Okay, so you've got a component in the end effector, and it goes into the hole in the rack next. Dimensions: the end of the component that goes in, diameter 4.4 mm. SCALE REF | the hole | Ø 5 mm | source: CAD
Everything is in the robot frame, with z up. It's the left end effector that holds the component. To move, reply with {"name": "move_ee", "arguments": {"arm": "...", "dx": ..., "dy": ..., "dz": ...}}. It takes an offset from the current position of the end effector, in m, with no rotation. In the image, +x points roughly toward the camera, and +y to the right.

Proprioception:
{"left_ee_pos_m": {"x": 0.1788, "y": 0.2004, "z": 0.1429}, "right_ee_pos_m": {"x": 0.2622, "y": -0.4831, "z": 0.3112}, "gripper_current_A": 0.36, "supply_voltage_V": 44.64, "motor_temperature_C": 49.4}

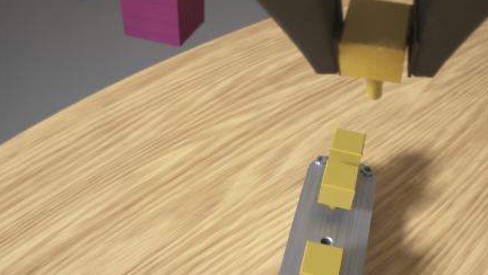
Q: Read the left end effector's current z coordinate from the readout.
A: 0.1429 m
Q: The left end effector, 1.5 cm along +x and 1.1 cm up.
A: {"name": "move_ee", "arguments": {"arm": "left", "dx": 0.0150, "dy": 0.0000, "dz": 0.0110}}
